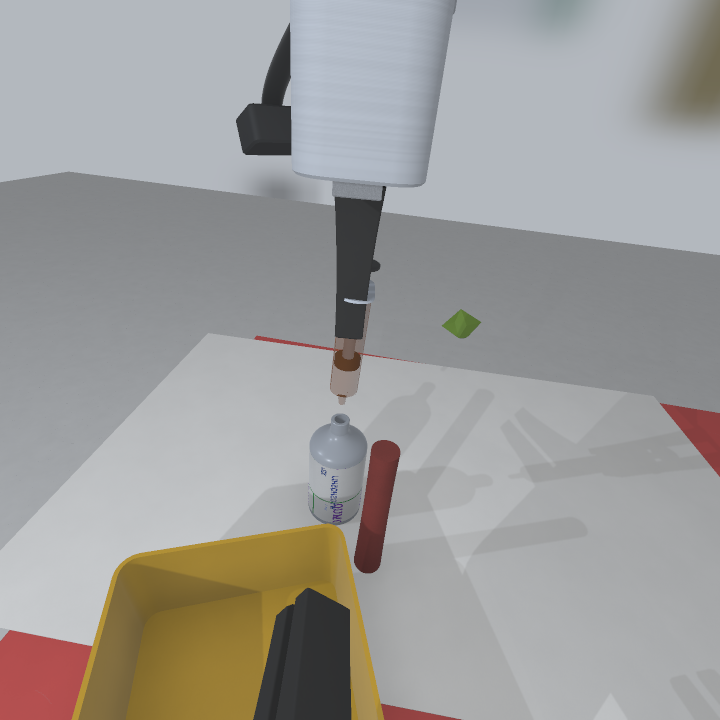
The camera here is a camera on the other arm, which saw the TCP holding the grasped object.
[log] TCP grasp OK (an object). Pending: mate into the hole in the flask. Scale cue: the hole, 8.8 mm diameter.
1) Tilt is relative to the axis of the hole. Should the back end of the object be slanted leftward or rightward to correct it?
It should be slanted leftward.
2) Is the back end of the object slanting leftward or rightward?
It slants rightward.
